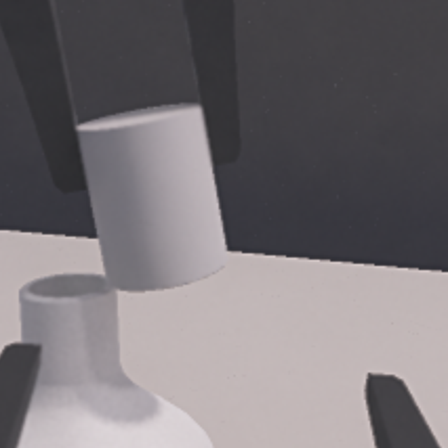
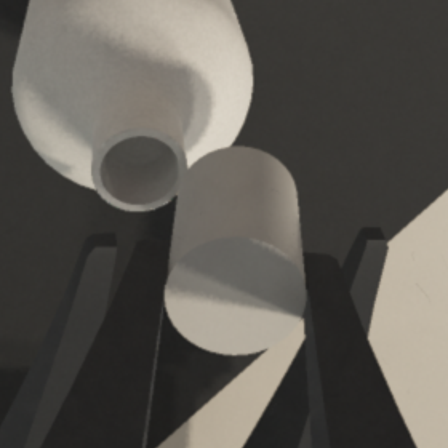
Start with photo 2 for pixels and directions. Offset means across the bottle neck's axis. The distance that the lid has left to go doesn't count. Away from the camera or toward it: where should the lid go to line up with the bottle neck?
Toward it
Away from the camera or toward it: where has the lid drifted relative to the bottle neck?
Away from it
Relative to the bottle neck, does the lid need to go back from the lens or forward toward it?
Forward toward the lens, 7.3 mm.
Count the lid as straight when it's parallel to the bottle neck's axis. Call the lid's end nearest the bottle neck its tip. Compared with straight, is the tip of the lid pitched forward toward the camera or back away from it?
The tip is pitched back away from the camera.
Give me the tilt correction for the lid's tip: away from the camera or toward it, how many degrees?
Toward the camera, 2°
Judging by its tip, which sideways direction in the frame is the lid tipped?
Right
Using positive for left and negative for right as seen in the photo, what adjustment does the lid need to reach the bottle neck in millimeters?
+16.6 mm
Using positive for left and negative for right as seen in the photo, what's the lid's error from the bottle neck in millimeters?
-16.6 mm
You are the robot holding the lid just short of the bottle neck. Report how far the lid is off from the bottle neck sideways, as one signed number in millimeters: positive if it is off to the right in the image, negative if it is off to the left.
+16.6 mm
